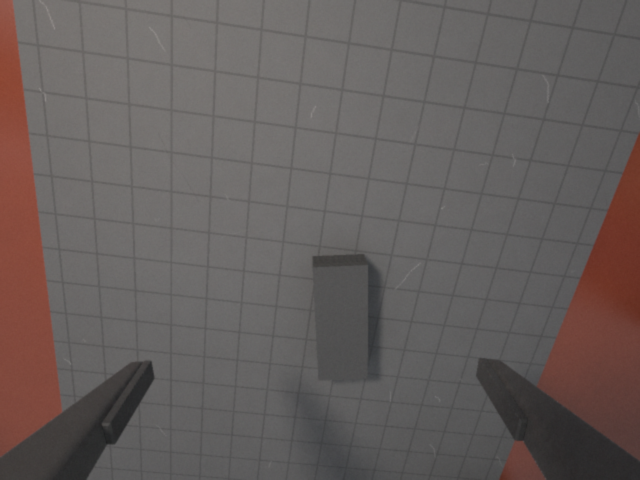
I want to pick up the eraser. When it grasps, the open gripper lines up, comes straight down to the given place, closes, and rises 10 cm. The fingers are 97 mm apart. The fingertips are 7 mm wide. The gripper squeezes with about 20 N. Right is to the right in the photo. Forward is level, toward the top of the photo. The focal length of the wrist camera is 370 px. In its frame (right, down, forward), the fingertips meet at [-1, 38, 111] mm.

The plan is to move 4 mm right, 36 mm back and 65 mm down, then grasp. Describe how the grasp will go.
It's held firmly, and lifts cleanly.

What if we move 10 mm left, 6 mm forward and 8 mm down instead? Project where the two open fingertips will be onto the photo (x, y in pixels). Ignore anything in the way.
[128, 334] and [437, 333]

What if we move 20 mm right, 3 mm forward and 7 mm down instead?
[224, 346] and [529, 344]
